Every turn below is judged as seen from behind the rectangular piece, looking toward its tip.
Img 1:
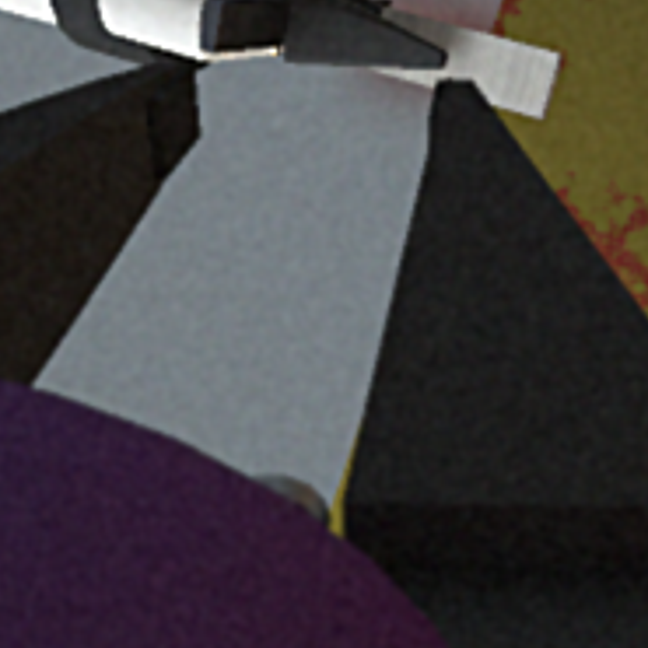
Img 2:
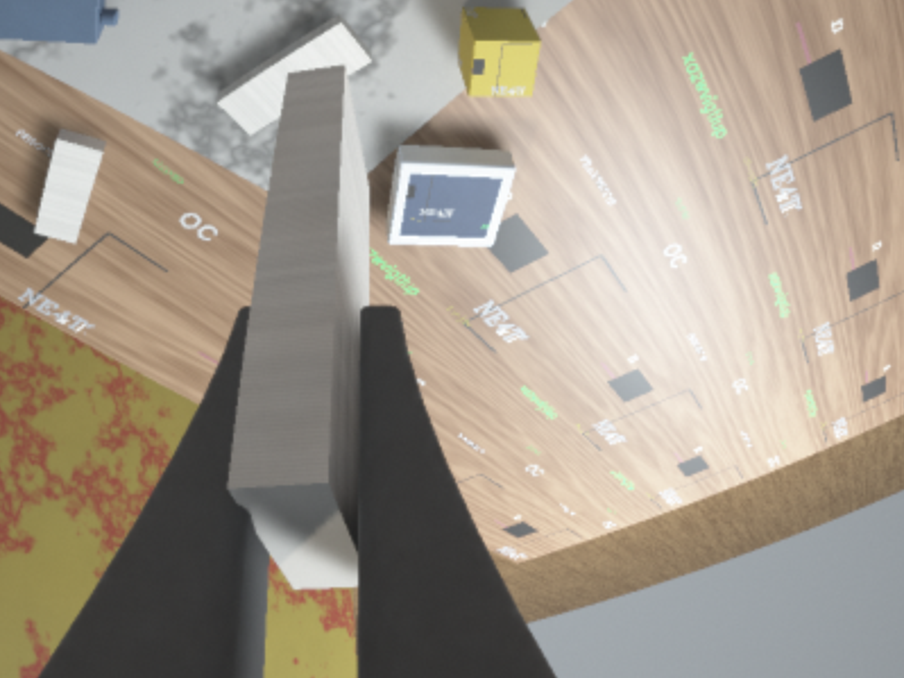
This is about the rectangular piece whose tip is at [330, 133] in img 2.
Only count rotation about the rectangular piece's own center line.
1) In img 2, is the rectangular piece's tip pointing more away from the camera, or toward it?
Away
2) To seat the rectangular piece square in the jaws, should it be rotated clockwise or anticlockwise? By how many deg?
Clockwise, 9 deg
